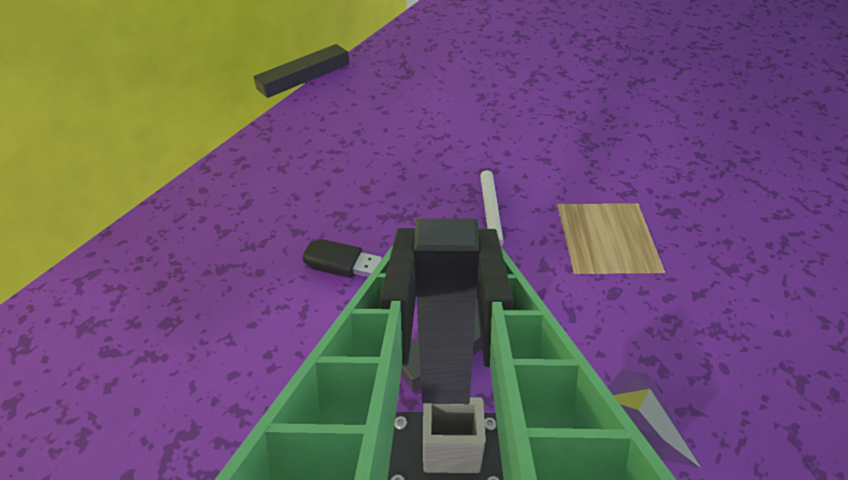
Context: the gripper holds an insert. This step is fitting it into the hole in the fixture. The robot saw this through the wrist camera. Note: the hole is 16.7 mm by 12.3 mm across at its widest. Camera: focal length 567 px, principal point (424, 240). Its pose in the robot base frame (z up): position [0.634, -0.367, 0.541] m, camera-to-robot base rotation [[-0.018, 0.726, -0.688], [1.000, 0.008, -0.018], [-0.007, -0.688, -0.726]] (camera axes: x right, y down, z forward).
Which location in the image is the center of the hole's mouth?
(453, 419)
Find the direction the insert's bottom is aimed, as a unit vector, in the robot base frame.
[0.03, 0.02, -1.00]
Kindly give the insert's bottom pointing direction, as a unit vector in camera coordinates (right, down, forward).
[0.02, 0.71, 0.70]
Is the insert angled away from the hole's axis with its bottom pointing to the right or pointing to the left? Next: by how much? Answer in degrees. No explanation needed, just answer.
Right, 1°
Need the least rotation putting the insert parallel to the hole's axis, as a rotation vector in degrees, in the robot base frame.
[-1, 2, 0]
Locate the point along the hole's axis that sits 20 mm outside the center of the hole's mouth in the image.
(455, 393)
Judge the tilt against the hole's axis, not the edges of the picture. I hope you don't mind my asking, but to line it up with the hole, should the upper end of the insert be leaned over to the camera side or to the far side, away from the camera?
Camera side
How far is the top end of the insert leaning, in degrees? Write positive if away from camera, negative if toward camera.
+2°
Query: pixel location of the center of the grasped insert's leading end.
(445, 390)
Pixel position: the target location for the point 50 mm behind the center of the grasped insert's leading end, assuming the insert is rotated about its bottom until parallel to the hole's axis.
(449, 302)
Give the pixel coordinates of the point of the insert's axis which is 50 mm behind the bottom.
(446, 297)
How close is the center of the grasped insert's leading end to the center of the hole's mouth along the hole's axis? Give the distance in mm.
21 mm
